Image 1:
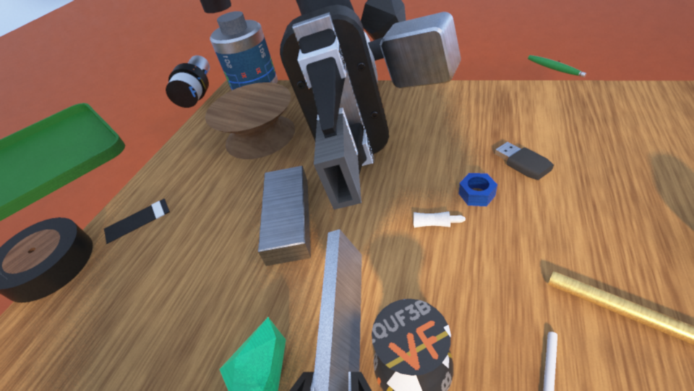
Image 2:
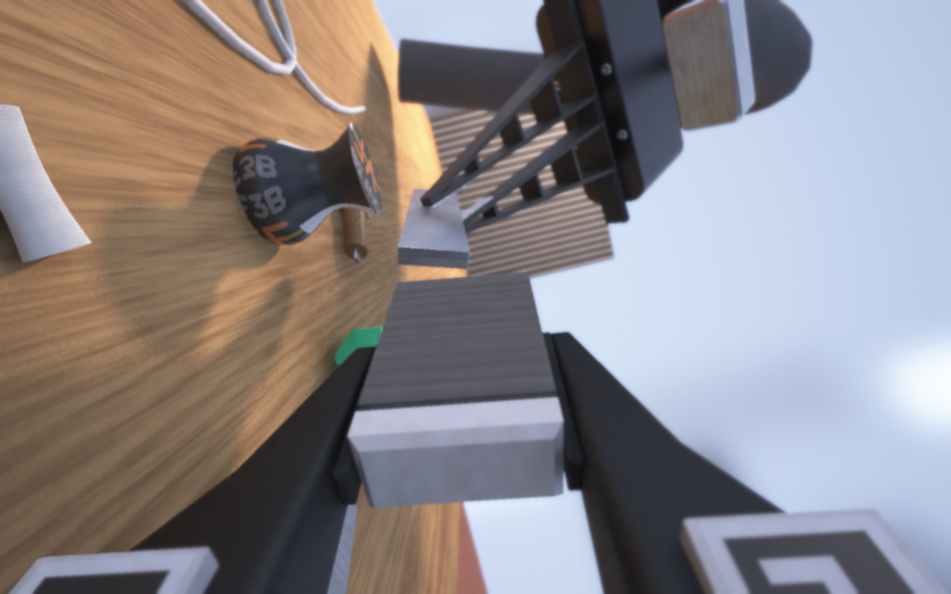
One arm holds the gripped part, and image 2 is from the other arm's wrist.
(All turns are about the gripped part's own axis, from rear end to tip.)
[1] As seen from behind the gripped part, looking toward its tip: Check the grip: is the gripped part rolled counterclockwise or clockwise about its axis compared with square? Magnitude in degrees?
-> Counterclockwise, 28°
